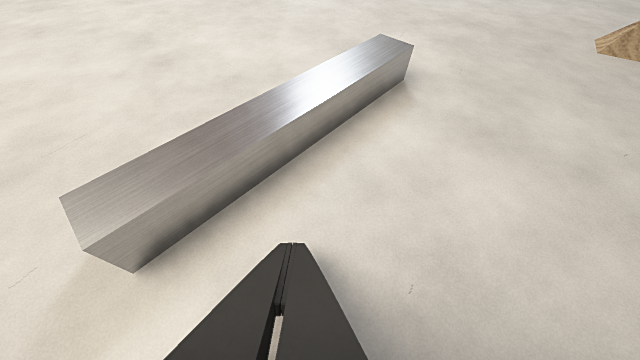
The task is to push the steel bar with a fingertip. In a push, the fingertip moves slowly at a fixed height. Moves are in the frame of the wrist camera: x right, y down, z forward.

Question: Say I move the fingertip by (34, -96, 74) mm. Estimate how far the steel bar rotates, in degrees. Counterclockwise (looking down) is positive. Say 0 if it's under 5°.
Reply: 9

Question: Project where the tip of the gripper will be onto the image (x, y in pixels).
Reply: (352, 83)

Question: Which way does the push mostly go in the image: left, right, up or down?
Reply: up
